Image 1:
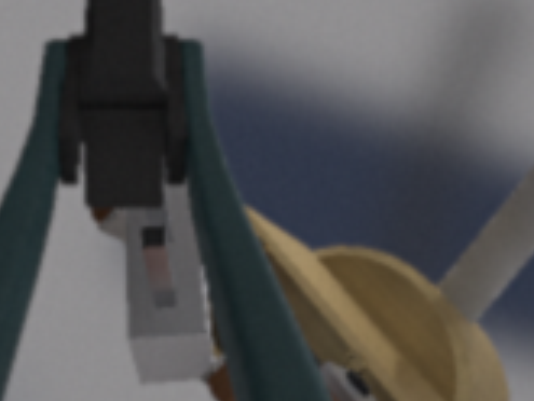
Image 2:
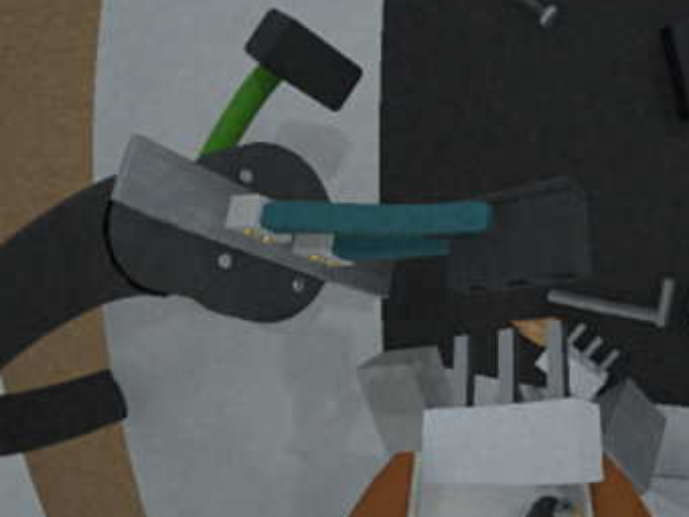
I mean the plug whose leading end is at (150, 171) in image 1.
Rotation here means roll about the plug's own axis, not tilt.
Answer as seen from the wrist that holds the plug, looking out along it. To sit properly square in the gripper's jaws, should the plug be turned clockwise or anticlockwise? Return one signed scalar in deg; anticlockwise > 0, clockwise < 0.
-30
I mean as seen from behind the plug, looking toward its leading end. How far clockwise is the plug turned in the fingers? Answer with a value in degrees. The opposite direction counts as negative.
-30
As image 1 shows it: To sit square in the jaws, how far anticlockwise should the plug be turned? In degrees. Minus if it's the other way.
+30
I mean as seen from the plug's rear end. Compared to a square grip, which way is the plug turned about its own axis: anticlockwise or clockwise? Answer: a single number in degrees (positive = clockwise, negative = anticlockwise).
-30
